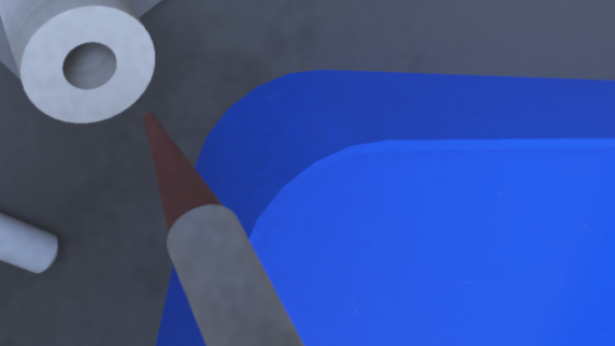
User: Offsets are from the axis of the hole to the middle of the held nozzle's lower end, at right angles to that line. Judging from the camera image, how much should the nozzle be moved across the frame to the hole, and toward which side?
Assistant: 4.2 mm toward the left
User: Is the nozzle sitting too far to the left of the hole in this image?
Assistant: No
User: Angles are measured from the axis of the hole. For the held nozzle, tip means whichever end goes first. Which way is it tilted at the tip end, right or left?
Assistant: right
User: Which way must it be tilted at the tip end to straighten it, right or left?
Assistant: left
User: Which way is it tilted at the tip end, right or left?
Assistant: right
